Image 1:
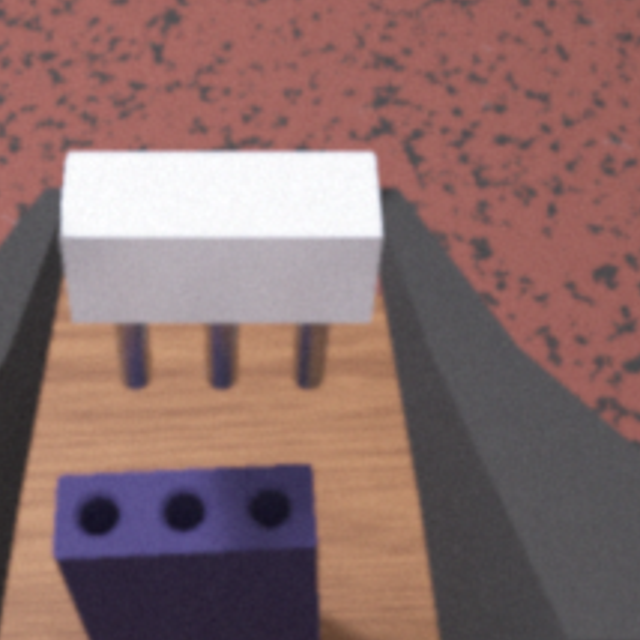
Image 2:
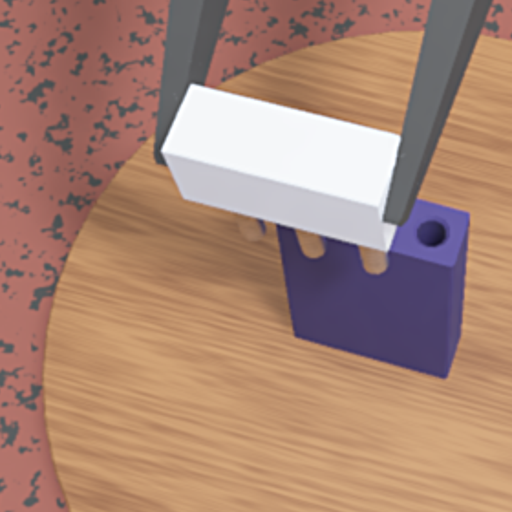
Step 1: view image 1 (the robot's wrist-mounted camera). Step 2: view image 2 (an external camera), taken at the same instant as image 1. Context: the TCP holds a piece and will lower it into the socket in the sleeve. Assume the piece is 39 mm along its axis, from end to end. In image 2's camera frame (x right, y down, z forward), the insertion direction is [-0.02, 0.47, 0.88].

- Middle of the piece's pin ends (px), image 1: (222, 376)
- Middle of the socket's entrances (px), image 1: (184, 509)
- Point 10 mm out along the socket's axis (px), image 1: (177, 478)
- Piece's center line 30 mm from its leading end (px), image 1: (221, 239)
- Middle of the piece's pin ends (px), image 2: (314, 245)
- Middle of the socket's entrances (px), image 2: (372, 215)
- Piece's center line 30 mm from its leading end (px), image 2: (289, 168)
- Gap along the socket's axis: 10.8 mm
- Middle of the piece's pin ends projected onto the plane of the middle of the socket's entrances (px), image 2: (317, 272)
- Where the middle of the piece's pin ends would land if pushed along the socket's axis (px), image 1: (227, 413)

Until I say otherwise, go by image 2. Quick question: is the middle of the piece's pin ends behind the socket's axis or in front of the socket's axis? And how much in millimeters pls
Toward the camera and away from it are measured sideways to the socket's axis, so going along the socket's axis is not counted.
In front, 11.3 mm

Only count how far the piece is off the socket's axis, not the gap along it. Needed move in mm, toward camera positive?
-11.3 mm

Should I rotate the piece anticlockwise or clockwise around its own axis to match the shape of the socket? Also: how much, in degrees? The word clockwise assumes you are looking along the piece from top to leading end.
Anticlockwise, 1°

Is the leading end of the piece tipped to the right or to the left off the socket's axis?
Right

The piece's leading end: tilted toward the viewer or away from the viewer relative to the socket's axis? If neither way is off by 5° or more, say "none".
none

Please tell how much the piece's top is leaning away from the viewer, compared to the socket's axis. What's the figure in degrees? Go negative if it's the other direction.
-2

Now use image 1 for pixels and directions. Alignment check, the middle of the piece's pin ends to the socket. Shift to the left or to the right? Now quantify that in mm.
Left, 8.3 mm

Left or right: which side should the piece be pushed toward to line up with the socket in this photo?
left
